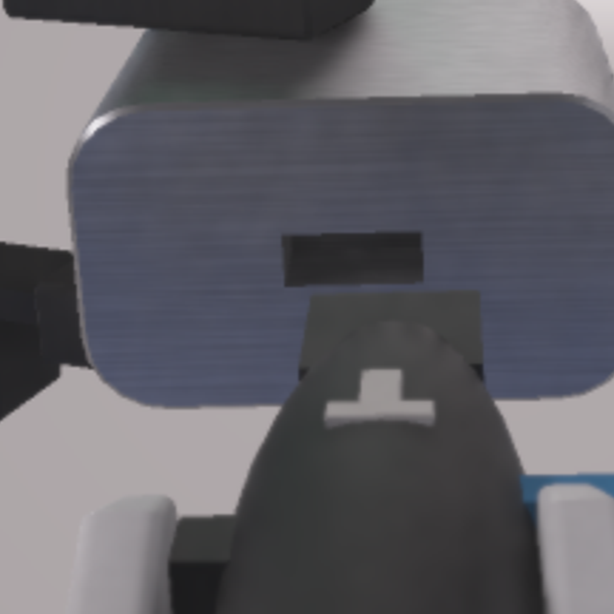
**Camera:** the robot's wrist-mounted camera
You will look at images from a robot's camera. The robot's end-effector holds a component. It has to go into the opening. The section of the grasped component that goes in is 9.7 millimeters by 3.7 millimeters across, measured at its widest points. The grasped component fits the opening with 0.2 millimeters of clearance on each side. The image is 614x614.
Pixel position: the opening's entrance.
[352, 259]
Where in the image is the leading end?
[396, 319]
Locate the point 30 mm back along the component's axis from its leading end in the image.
[380, 601]
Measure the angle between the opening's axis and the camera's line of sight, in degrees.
22 deg
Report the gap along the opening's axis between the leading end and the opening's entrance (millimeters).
24 mm
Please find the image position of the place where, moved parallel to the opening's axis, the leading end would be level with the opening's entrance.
[403, 185]
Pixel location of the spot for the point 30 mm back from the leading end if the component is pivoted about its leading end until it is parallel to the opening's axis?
[380, 601]
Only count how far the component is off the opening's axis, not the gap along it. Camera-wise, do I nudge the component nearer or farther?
farther
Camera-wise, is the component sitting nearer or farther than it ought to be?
nearer
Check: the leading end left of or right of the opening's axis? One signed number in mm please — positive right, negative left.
3
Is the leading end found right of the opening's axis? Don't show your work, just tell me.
yes
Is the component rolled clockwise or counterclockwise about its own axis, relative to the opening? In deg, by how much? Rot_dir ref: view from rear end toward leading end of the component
0 deg
